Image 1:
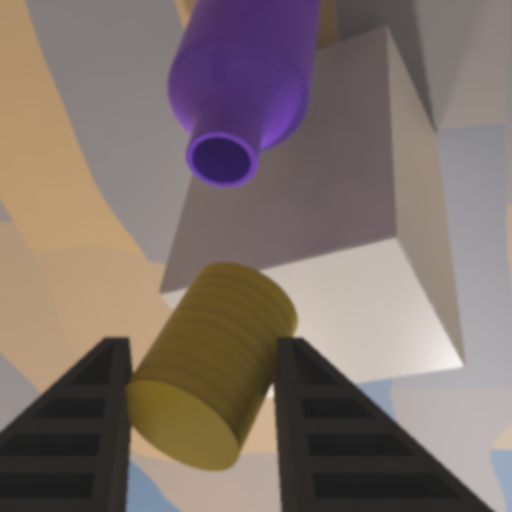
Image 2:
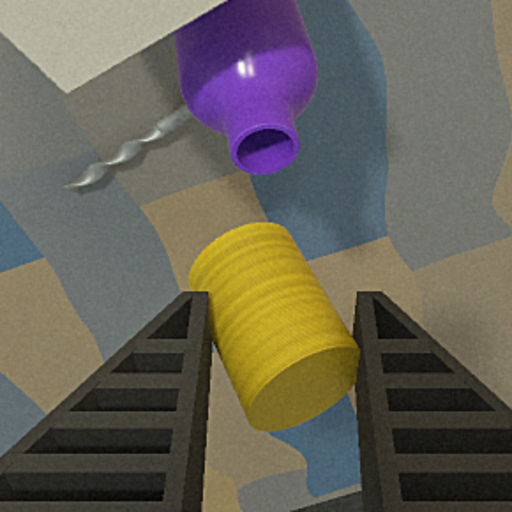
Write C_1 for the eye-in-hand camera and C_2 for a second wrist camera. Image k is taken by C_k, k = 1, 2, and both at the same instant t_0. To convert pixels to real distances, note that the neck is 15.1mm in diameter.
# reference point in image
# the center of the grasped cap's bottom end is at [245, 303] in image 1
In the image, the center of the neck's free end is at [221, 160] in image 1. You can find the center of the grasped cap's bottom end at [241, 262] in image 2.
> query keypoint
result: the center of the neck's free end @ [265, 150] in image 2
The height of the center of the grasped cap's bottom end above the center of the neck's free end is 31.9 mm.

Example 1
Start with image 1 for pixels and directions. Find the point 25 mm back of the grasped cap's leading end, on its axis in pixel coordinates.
[180, 422]
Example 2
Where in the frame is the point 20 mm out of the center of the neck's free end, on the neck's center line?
[204, 229]
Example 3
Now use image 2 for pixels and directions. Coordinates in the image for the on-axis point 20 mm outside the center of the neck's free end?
[281, 221]
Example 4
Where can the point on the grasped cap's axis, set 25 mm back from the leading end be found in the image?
[305, 386]
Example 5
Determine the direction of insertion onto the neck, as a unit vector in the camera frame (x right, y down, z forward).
[-0.17, -0.62, 0.77]
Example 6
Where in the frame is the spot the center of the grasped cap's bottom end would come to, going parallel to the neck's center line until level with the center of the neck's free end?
[221, 138]
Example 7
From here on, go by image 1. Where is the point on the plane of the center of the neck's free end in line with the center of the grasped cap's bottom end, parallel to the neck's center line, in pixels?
[264, 183]
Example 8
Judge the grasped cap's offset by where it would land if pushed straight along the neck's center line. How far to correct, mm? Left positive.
9.7 mm
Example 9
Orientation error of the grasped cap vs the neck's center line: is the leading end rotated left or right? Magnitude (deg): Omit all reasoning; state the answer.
Right, 15°
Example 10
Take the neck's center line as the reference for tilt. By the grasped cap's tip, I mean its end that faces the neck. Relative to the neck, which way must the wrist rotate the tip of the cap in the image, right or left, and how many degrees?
Left, 15 degrees
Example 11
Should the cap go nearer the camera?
Yes
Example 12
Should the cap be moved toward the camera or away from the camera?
toward the camera
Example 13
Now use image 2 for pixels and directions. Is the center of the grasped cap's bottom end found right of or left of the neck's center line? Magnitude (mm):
Left, 8.7 mm
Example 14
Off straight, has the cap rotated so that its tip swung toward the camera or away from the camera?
Toward the camera
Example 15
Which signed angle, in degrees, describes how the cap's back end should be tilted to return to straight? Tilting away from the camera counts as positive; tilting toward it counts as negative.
-3°
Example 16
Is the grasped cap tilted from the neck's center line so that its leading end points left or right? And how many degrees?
Left, 15°
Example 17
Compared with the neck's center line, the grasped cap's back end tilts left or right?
Right
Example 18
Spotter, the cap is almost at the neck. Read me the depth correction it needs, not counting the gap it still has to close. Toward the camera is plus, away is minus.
-5.8 mm
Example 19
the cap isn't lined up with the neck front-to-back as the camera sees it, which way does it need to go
back, away from the camera
